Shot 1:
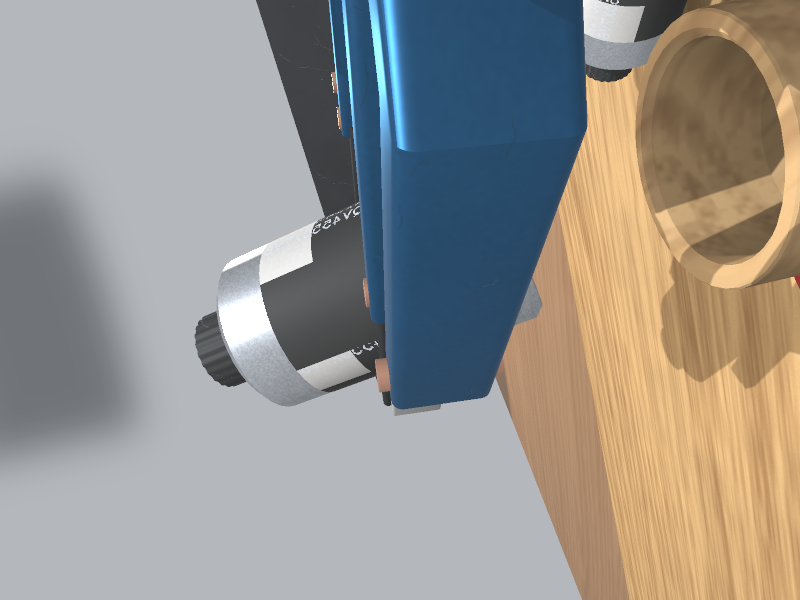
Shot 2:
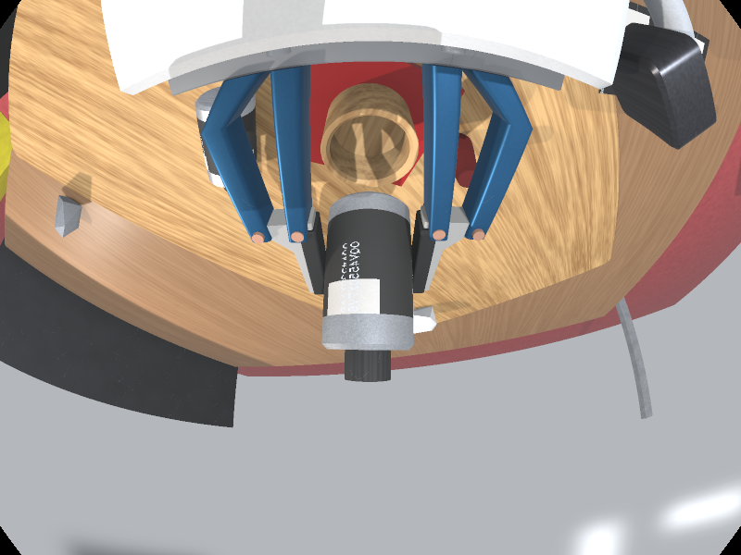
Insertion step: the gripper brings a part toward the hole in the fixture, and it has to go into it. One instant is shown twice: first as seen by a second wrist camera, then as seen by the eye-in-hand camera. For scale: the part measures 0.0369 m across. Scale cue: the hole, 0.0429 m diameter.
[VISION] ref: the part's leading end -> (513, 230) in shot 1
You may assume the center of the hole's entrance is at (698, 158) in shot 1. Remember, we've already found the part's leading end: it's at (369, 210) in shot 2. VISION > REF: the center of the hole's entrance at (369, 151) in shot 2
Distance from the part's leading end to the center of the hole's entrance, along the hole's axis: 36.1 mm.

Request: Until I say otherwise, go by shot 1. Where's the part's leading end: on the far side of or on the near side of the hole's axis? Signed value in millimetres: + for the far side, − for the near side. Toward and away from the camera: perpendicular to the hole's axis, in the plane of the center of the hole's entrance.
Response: 6.6
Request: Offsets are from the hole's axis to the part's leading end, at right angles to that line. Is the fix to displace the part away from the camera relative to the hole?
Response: No
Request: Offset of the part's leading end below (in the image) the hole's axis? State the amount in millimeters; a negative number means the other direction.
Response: 5.2
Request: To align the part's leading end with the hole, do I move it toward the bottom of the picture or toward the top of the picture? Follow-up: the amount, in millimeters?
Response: 5.2 mm up
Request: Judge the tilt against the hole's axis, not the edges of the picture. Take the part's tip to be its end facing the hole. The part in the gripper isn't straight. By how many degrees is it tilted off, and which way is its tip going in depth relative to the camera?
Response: 12°, tip toward the camera
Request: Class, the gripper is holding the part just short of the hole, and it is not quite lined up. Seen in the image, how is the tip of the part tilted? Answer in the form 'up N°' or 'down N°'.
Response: up 9°
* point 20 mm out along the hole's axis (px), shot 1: (595, 183)
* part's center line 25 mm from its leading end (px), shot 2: (368, 262)
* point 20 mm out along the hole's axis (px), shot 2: (370, 174)
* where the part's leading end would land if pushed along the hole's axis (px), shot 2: (368, 164)
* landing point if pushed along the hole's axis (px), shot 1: (685, 188)
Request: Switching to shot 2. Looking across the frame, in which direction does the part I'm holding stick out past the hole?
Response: To the left.
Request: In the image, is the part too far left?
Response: Yes
